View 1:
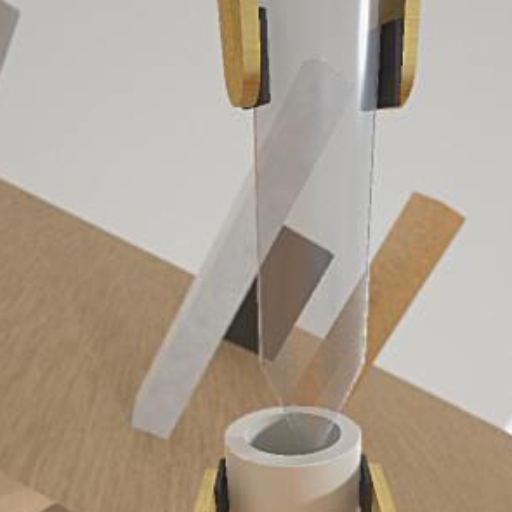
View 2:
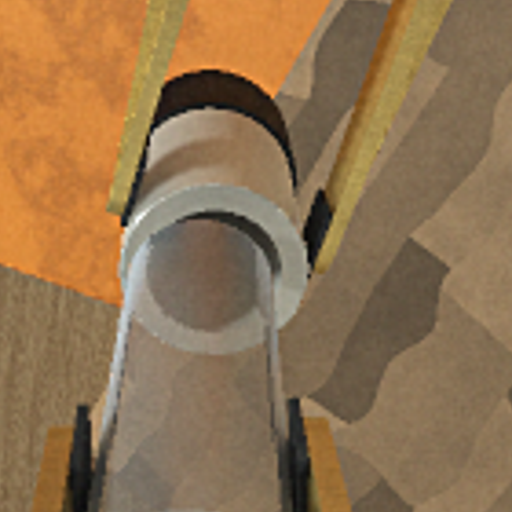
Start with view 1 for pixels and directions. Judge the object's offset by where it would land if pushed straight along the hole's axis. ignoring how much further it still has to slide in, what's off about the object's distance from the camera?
it's too close
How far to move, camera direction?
7 mm away from the camera.
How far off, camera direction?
7 mm too close to the camera.
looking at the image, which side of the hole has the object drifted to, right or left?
right
